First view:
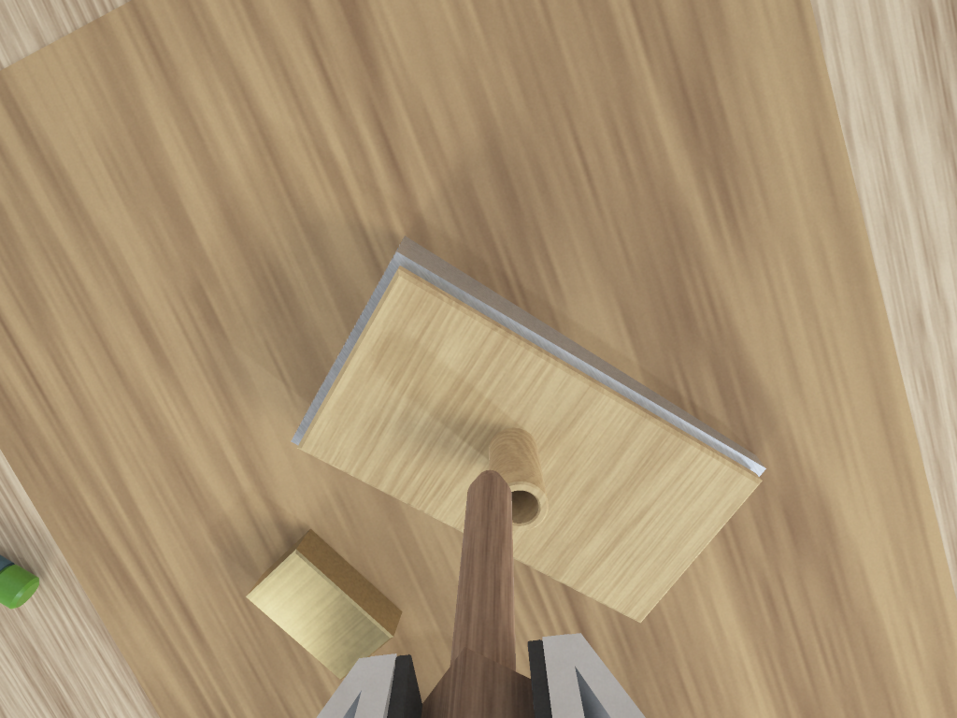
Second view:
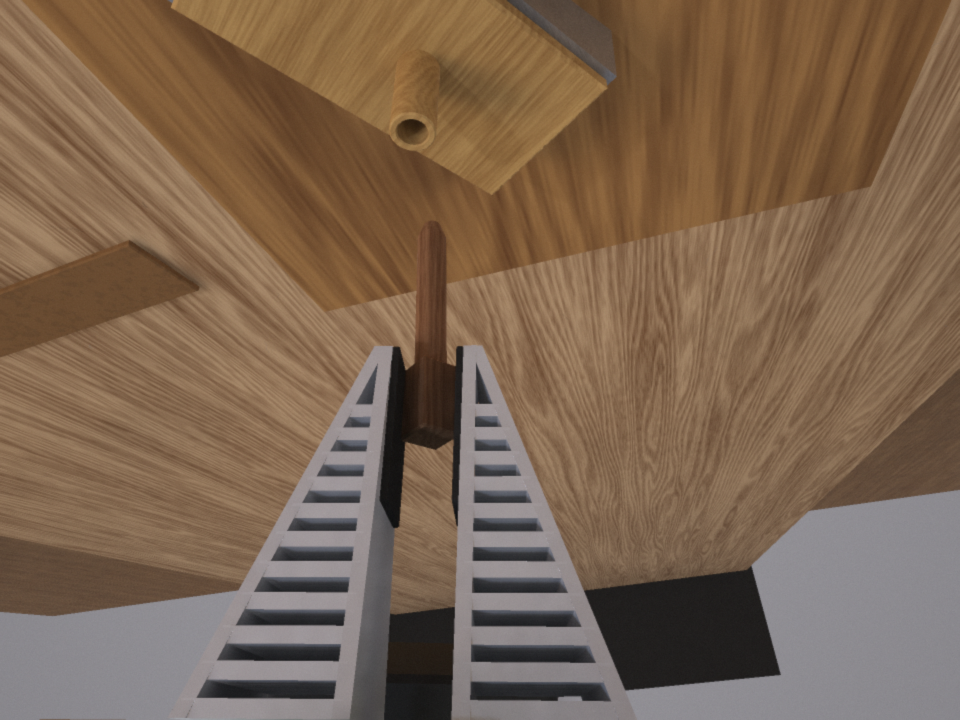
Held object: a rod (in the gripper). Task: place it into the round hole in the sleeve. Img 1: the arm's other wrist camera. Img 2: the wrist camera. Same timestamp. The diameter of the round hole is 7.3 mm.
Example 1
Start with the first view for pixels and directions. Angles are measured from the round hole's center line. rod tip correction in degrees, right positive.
-2
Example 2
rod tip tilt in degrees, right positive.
2
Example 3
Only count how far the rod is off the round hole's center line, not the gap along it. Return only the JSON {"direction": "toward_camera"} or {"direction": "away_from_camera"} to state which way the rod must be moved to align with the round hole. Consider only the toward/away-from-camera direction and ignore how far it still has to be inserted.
{"direction": "away_from_camera"}
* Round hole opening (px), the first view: [519, 508]
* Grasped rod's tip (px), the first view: [489, 481]
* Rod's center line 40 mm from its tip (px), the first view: [481, 694]
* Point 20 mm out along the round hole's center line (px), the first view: [527, 578]
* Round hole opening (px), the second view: [412, 133]
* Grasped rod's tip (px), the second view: [432, 226]
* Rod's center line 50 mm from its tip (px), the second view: [430, 412]
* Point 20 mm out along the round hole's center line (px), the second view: [407, 196]
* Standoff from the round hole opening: 14.8 mm
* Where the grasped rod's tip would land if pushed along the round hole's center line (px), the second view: [434, 182]
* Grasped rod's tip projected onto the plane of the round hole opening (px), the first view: [488, 439]
